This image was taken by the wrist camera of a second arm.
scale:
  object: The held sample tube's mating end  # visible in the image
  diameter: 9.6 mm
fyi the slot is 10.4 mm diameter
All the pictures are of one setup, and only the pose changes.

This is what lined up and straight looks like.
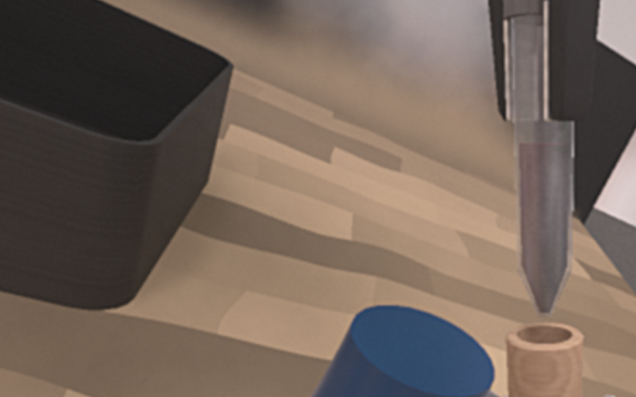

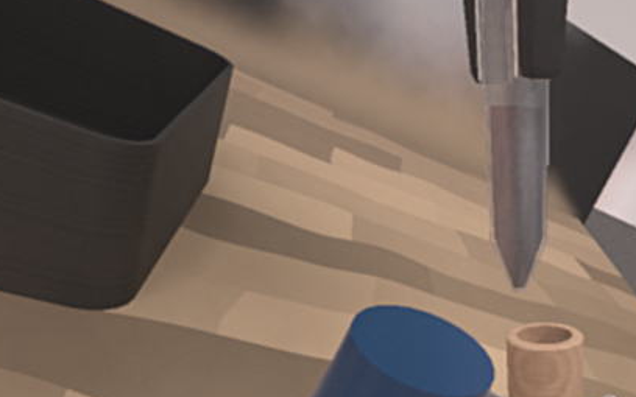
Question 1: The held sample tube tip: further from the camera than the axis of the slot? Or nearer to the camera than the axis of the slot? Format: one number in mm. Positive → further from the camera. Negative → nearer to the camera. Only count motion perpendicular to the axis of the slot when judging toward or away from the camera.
-2.8
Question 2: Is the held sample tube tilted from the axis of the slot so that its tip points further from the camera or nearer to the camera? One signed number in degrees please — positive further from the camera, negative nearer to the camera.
1
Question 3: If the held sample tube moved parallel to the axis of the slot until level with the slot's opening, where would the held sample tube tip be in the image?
(520, 339)
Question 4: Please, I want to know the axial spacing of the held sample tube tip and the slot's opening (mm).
9.1 mm

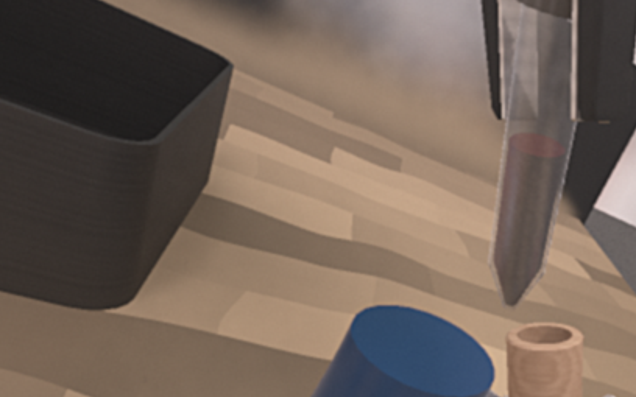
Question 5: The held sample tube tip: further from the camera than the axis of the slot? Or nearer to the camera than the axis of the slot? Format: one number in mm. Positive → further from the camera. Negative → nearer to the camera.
-1.8
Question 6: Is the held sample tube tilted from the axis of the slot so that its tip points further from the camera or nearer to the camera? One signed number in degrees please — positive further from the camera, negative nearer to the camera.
20
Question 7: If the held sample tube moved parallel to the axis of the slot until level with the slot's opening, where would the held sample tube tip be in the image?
(510, 338)
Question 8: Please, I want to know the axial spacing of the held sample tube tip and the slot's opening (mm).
6.1 mm

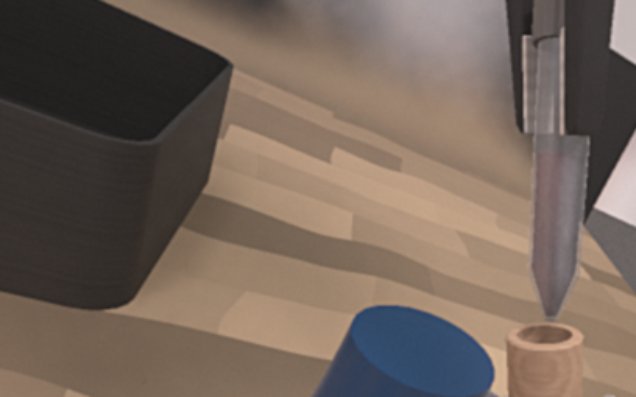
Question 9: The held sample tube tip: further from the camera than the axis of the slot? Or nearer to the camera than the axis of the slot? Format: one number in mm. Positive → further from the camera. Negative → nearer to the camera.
2.7
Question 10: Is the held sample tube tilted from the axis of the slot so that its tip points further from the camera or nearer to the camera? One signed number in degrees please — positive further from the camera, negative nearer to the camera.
-8
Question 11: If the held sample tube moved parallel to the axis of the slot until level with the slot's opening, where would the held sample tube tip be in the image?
(550, 329)
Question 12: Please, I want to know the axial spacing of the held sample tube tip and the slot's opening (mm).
1.9 mm

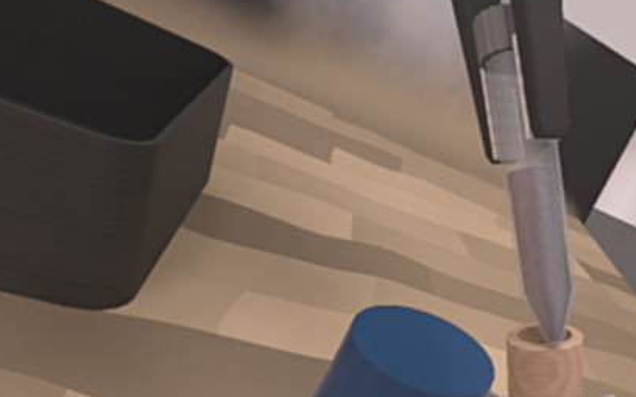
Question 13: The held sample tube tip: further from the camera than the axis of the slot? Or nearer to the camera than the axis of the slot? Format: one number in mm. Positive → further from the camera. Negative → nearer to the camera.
-6.8
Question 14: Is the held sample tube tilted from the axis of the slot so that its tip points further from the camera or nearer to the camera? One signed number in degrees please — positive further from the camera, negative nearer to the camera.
-15
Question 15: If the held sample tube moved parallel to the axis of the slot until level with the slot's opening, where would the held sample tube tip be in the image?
(555, 347)
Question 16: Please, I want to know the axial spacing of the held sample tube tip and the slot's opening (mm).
0.5 mm

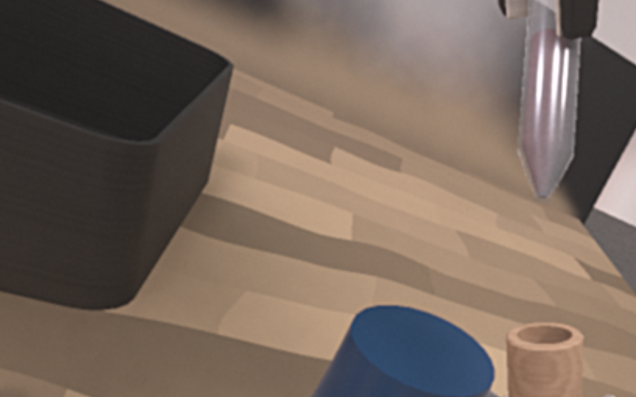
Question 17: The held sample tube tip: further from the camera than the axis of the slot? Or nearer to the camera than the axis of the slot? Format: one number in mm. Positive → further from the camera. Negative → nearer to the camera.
0.2
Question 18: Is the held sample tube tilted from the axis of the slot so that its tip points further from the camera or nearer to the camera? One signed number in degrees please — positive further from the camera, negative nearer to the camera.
-33
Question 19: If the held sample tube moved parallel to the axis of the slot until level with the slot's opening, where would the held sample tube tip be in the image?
(543, 334)
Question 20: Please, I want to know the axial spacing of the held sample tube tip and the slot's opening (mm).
24.3 mm

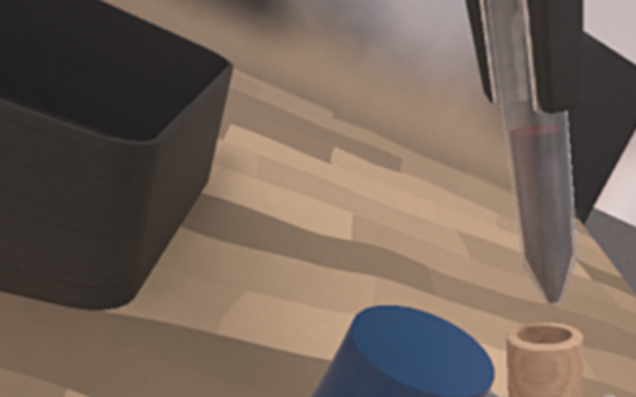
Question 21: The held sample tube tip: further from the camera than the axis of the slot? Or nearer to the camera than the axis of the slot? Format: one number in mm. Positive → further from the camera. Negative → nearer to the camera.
-1.8
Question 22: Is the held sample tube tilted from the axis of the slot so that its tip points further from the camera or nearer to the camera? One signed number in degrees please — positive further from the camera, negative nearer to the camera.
9
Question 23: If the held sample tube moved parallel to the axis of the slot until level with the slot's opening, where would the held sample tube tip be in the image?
(554, 337)
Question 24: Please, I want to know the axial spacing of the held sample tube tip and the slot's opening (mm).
6.4 mm

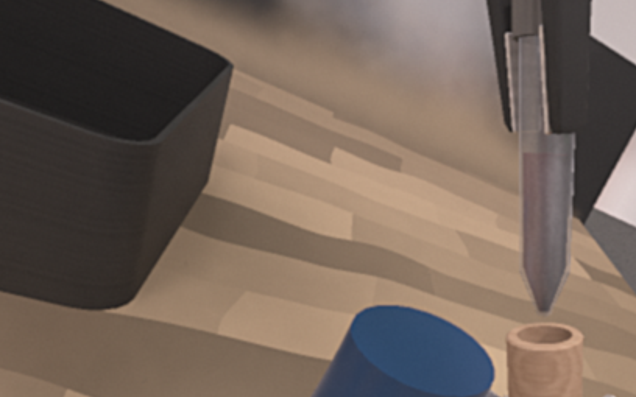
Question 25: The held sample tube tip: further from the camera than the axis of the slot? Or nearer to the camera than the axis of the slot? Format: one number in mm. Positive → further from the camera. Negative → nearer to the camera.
6.0
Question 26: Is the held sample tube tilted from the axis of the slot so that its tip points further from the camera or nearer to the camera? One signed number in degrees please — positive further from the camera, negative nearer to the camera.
-2
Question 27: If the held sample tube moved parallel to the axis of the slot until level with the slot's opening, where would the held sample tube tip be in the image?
(543, 324)
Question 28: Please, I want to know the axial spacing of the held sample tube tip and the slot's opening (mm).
1.9 mm
